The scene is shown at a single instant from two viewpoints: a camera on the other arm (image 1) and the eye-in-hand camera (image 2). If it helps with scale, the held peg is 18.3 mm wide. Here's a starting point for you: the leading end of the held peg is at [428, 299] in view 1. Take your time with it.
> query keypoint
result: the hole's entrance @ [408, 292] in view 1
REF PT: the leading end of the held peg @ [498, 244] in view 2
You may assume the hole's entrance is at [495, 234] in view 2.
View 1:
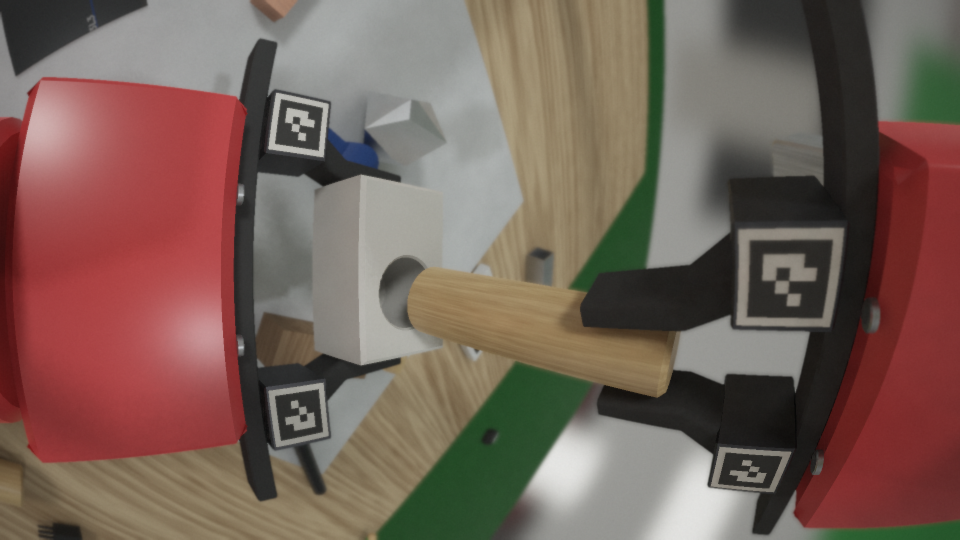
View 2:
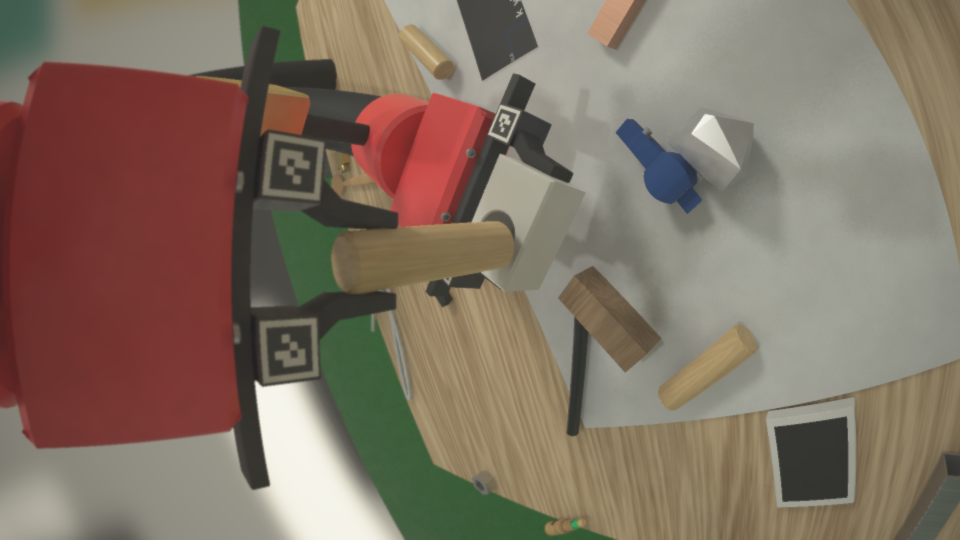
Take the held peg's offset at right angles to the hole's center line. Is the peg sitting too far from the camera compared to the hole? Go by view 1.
Yes

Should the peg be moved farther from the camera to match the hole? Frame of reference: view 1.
No

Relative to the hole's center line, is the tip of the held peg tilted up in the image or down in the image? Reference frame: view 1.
Up

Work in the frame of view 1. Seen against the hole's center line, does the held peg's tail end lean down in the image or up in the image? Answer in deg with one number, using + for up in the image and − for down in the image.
-7

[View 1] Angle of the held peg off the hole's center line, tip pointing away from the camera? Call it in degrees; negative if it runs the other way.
-3

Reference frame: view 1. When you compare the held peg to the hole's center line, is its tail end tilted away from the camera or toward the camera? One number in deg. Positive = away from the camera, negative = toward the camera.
3
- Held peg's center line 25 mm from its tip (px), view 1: [506, 317]
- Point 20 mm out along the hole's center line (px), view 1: [466, 296]
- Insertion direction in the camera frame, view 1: [-0.80, 0.00, 0.60]
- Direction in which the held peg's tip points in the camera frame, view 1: [-0.81, -0.13, 0.57]
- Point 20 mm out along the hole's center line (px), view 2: [458, 230]
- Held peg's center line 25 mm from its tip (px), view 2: [448, 250]
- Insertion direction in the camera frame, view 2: [0.69, 0.00, 0.73]
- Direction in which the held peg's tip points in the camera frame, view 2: [0.71, -0.13, 0.69]
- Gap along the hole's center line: 2.4 mm
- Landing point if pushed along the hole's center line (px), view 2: [502, 245]
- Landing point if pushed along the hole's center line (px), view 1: [422, 298]

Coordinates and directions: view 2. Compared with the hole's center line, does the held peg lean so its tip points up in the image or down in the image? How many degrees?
8° up

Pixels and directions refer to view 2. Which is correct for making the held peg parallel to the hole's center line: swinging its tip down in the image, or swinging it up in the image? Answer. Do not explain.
Down
